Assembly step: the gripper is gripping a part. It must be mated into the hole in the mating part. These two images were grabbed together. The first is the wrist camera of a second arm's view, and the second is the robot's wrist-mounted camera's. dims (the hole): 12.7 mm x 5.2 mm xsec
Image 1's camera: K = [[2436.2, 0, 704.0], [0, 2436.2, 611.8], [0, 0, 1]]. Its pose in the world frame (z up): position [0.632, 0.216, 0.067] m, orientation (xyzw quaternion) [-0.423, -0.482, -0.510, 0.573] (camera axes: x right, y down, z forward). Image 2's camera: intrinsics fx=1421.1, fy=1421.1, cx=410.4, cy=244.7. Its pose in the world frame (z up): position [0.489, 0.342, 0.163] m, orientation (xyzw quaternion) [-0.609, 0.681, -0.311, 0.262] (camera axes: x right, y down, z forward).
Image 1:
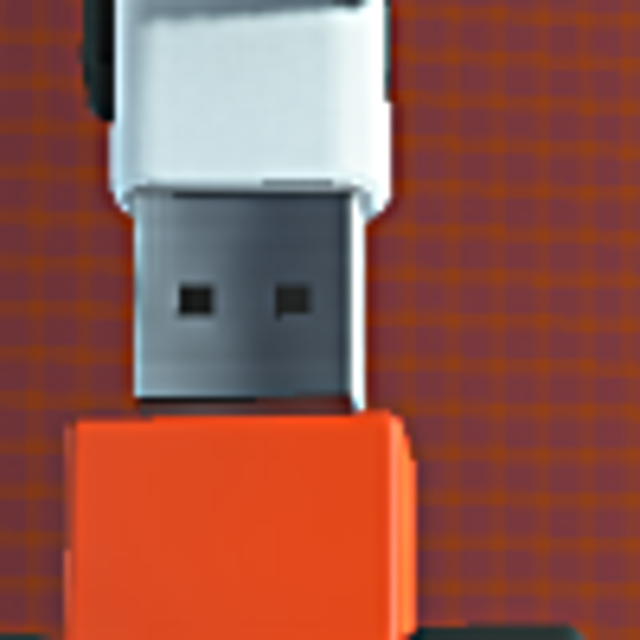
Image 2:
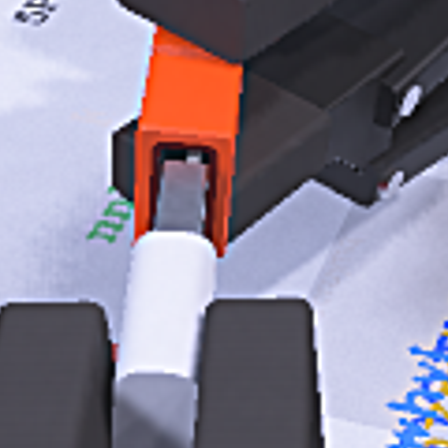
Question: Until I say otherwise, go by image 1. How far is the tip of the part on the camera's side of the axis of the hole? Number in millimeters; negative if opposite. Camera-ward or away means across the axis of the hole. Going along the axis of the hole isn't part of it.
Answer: 0
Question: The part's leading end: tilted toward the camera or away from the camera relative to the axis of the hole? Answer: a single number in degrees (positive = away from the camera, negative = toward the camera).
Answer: 0
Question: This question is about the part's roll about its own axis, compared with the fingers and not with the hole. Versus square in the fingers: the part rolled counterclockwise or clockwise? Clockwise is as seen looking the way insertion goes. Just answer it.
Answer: clockwise
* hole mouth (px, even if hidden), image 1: (246,439)
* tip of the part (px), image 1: (249,412)
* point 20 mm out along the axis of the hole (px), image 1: (249,99)
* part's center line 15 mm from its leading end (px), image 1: (251,155)
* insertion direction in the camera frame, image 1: [0.03, 0.98, -0.20]
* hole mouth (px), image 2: (182,196)
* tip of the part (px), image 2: (183,204)
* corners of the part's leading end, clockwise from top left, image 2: (163,158), (208,162), (201,248), (159,245)
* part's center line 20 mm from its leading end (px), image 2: (166,342)
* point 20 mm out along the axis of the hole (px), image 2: (165,331)
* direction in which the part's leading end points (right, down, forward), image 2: [-0.04, -0.67, 0.74]
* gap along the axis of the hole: 2 mm
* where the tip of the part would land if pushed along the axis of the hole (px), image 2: (184,195)
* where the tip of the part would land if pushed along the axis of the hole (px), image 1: (249,439)
